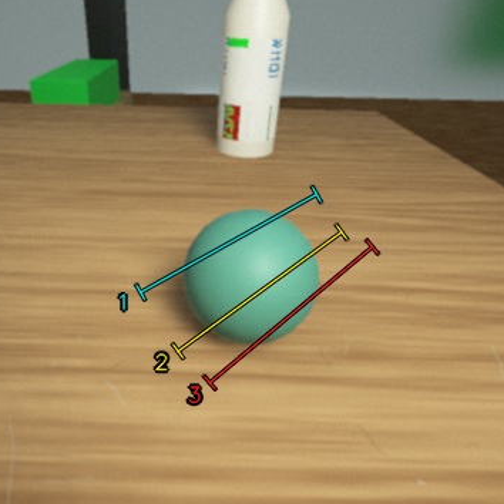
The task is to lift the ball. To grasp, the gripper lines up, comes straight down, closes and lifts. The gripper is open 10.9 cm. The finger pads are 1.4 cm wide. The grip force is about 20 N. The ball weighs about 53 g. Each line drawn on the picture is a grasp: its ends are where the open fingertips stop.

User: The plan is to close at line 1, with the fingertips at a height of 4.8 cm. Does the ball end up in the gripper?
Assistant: No.
